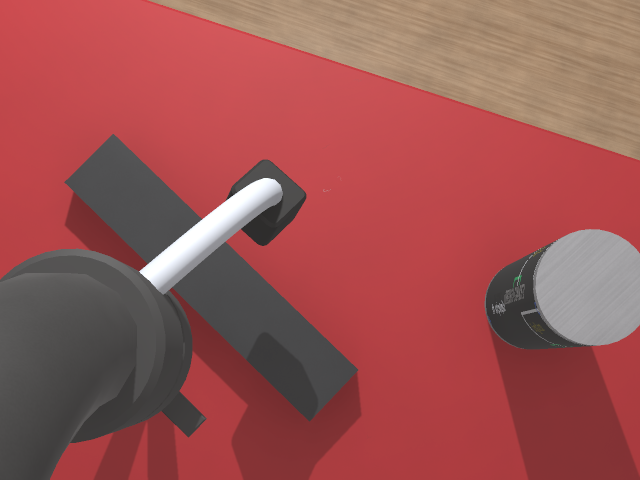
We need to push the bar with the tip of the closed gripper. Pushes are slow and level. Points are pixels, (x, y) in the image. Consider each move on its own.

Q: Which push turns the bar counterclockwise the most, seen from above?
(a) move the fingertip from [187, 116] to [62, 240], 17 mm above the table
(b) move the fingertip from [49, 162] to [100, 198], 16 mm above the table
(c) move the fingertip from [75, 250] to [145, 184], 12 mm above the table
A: (a)

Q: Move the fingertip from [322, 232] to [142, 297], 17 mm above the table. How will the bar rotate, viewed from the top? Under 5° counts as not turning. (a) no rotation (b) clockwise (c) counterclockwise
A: a

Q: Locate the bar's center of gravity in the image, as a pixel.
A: [211, 276]

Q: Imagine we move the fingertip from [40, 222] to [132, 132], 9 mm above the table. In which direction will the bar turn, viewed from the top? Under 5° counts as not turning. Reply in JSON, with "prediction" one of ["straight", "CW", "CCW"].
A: {"prediction": "CW"}

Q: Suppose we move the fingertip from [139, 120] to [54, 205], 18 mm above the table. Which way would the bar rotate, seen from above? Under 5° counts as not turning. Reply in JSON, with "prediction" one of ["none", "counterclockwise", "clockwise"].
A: {"prediction": "counterclockwise"}

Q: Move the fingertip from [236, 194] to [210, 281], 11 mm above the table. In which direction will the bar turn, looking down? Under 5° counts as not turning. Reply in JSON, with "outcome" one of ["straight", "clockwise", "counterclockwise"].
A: {"outcome": "straight"}

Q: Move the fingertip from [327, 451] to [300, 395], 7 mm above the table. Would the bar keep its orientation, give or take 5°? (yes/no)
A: yes
